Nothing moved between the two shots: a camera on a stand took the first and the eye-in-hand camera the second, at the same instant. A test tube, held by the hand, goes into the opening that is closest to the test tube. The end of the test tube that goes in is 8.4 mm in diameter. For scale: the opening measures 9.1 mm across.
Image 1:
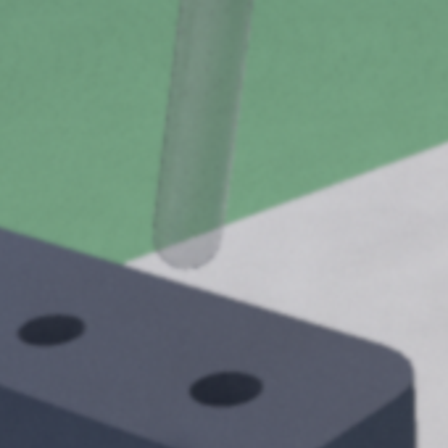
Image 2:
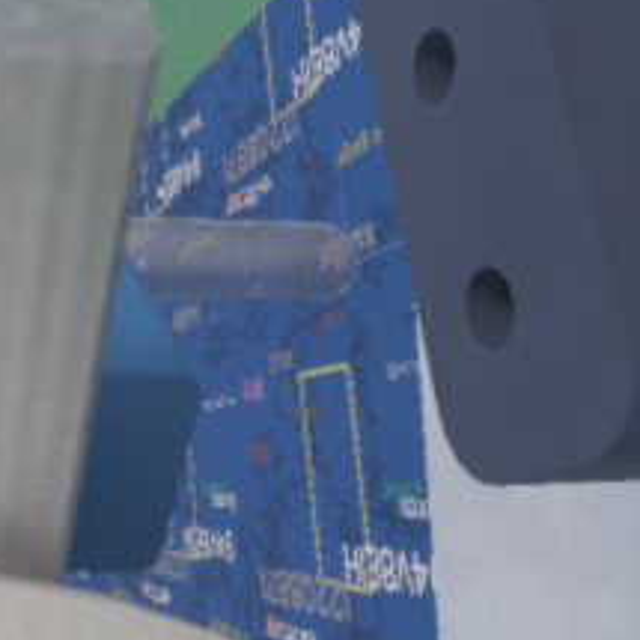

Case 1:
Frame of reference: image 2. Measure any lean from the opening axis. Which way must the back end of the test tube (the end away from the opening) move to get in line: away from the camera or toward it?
Away from the camera
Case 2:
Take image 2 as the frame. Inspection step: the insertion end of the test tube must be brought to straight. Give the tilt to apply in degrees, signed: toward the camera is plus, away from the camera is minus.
14.1°
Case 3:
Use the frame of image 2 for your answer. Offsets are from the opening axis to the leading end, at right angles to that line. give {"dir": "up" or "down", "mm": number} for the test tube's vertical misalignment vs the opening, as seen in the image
{"dir": "up", "mm": 5.2}
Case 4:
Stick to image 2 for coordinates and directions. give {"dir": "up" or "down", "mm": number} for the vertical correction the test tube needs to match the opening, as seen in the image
{"dir": "down", "mm": 5.2}
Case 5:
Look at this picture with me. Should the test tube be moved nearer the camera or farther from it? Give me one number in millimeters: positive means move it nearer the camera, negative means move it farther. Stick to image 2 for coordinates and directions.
+1.6 mm
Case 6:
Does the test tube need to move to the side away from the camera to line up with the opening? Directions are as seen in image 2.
No
